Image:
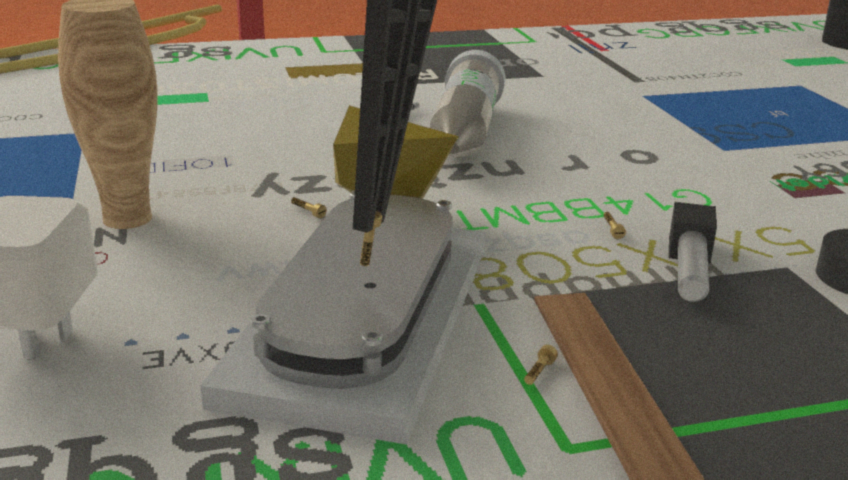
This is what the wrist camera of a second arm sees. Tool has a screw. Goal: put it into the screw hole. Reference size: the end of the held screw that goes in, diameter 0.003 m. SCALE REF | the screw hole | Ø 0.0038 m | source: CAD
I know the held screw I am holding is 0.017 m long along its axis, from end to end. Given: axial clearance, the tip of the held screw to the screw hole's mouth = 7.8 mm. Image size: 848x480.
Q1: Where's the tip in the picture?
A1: (364, 263)
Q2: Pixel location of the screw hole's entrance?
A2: (370, 285)
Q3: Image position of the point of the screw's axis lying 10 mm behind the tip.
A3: (369, 234)
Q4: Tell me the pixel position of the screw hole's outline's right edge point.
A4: (376, 285)
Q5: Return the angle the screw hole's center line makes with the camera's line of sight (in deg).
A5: 61°
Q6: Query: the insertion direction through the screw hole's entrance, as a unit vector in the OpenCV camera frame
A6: [-0.02, 0.89, 0.45]
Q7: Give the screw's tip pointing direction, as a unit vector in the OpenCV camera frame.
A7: [-0.17, 0.86, 0.48]
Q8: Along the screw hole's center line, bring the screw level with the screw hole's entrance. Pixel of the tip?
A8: (364, 287)
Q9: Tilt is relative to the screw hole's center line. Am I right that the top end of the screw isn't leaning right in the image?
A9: No
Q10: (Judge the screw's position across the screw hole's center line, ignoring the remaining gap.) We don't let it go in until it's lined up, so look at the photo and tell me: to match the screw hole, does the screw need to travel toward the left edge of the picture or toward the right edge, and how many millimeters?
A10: Toward the right edge, 1.6 mm
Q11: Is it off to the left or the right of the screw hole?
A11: left
